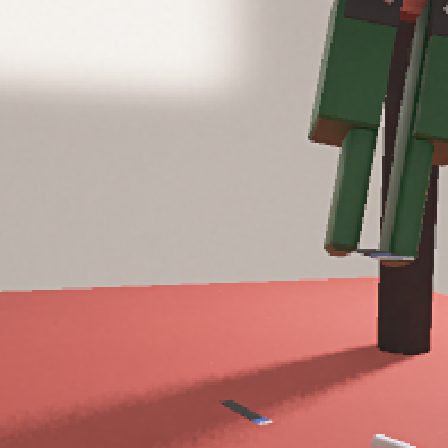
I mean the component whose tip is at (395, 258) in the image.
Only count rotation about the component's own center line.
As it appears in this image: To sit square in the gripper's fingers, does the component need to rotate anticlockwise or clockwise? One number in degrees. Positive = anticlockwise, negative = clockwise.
-9.7
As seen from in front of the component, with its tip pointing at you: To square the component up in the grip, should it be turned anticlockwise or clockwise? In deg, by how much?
9.7° clockwise
